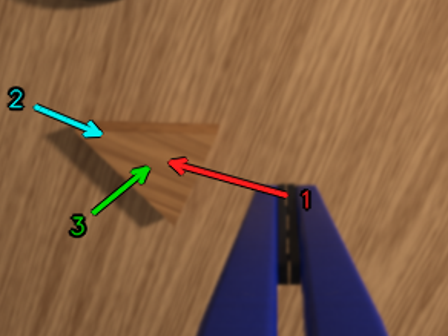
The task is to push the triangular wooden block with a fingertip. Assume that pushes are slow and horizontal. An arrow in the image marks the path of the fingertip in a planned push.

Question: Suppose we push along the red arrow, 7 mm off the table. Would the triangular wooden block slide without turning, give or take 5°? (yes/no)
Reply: yes
